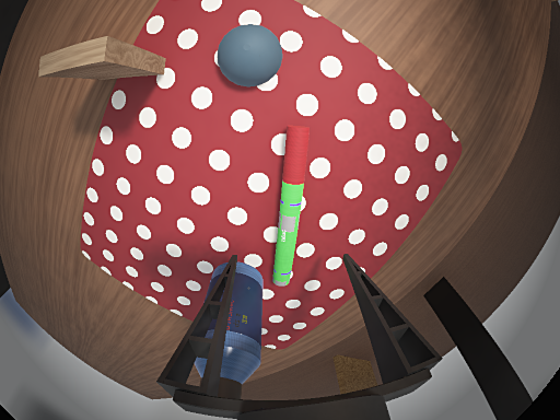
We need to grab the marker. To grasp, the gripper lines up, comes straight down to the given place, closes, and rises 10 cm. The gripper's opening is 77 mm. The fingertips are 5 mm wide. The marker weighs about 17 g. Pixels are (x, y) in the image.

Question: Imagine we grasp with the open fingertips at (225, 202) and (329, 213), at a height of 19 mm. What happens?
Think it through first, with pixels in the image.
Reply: Way in: clear.
Between the pads: nothing. They close 3 mm short of it.
Answer: The fingers miss it, and close on air.
